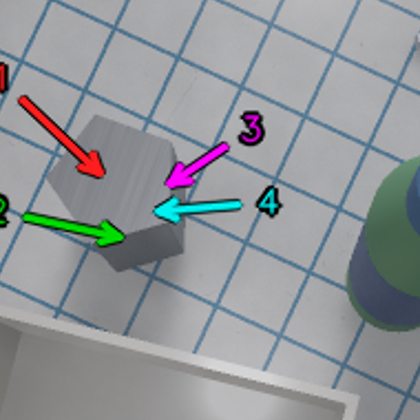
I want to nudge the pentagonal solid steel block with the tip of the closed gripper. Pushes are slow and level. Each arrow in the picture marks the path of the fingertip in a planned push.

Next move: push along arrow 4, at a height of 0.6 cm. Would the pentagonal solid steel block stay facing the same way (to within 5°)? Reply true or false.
true
